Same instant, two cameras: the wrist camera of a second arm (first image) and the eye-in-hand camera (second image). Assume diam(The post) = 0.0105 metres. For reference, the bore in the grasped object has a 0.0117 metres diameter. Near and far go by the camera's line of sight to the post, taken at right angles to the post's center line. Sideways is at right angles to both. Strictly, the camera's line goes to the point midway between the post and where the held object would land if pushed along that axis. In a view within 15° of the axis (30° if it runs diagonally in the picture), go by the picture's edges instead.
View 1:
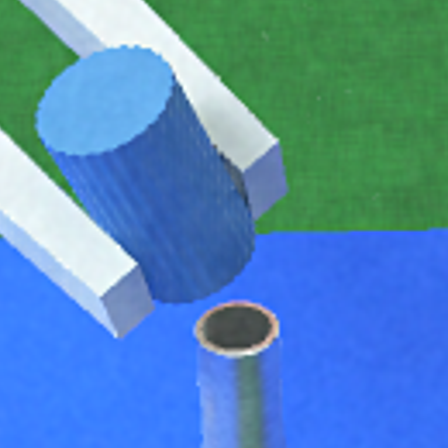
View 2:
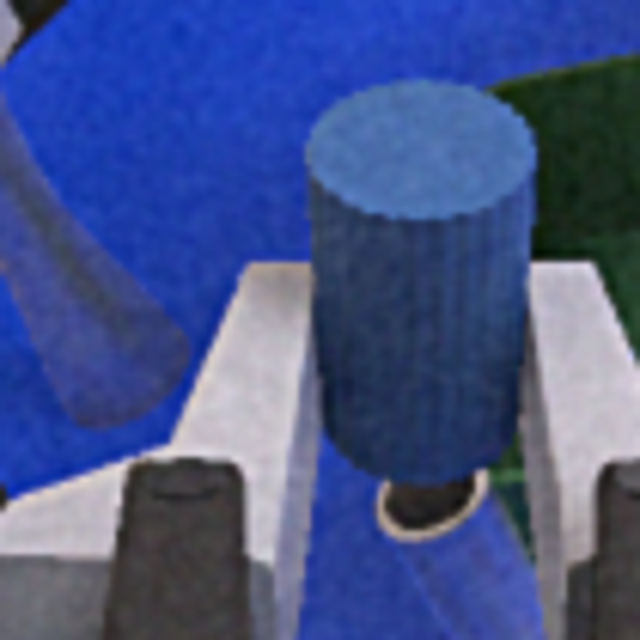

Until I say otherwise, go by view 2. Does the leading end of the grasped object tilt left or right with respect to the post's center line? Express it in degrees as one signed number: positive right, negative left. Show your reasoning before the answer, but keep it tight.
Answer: Leading end at (420, 410)
20 mm back along its center line: (420, 220)
If it were straight, that would be at (323, 230)
The difference has a component of 89.2 px right
At about 13.73 px/mm, that's 89.2 / 13.73 = 6.5 mm
Its top leans asin(6.5 / 20) = 19° that way, so its leading end points left
So: -19
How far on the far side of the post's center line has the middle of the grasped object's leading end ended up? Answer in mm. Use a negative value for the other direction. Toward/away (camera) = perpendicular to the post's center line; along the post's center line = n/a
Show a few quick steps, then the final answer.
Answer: View 2: leading end at (420, 410), post at (430, 491)
View 1: leading end at (193, 250), post at (237, 327)
Let g be the gap along the axis, d the offset away from view 2's camera, and s the offset to the right in view 2
s ≈ 2.6 mm
In view 2 it looks 6.1 mm out along the axis: 0.72 g + 0.7 d - 0.01 s = 6.1
In view 1 it looks 9.5 mm out along the axis: 0.77 g - 0.37 d - 0.52 s = 9.5
Solving: g = 12.2 mm, d = -3.8 mm
So: -3.8
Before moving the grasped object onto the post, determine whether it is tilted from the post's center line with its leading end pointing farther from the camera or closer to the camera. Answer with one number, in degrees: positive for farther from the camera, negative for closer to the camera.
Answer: 9
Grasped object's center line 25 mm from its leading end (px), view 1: (110, 110)
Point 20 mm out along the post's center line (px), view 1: (228, 195)
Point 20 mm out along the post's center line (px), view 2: (341, 333)
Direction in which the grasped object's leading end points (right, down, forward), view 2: [0.00, 0.72, 0.69]
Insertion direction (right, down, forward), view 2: [0.35, 0.69, 0.63]
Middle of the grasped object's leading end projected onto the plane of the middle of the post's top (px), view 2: (471, 504)
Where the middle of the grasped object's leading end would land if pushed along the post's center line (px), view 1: (199, 329)
